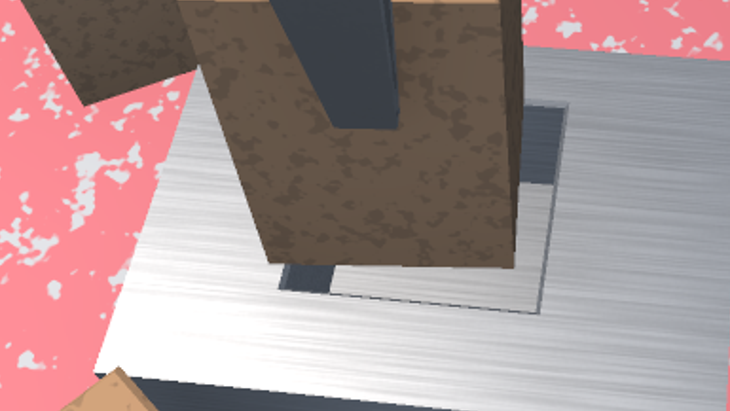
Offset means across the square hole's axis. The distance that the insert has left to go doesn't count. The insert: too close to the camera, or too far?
Too close

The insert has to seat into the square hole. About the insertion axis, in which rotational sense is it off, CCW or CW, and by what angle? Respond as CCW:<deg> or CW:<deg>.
CCW:5

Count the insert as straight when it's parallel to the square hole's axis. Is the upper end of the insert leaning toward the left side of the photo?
No

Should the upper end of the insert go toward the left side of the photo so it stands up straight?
Yes

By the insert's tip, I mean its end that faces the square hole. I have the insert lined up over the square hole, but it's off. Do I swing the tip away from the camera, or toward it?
Away from the camera.

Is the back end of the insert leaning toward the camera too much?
No

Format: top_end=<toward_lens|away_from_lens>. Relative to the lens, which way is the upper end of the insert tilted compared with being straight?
top_end=away_from_lens

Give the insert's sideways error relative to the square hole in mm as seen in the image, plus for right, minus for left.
-3.8 mm
